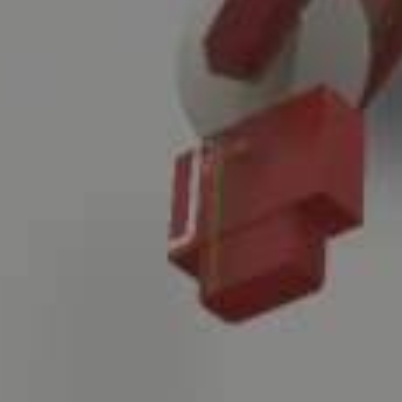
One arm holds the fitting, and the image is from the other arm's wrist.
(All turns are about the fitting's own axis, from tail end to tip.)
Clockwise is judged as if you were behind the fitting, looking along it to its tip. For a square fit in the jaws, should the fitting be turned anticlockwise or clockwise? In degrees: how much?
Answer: 23° anticlockwise
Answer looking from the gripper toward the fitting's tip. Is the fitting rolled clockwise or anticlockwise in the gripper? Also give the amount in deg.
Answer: 23° clockwise
